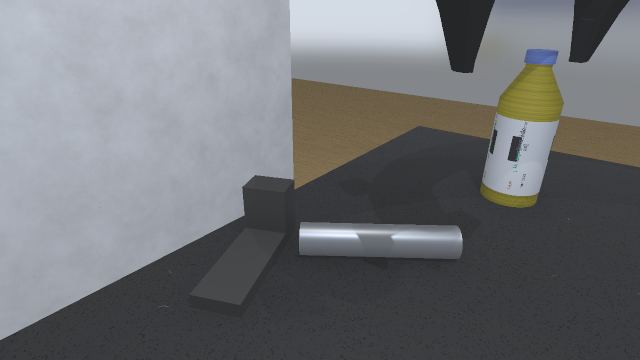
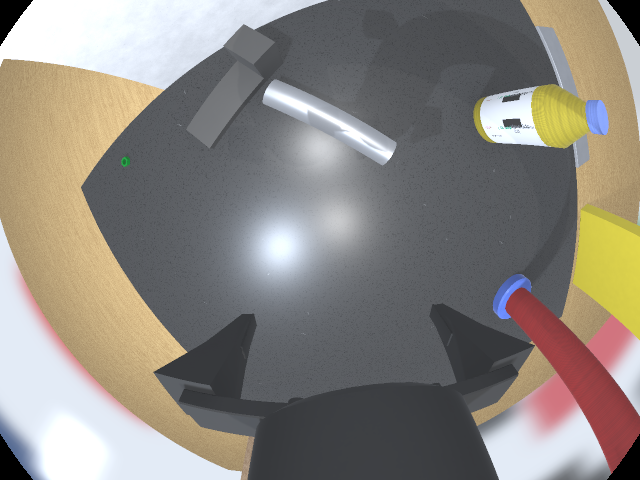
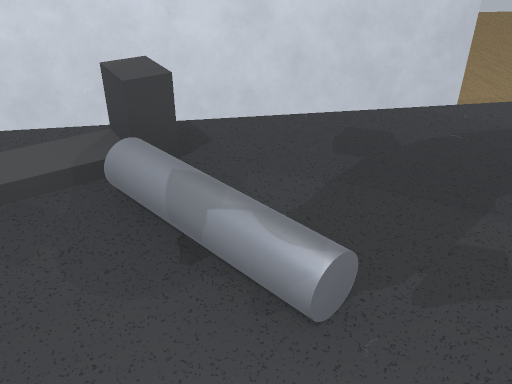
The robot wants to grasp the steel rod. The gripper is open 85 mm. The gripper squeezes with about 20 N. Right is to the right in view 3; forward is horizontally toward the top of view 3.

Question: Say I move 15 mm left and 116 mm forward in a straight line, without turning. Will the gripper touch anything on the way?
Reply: No
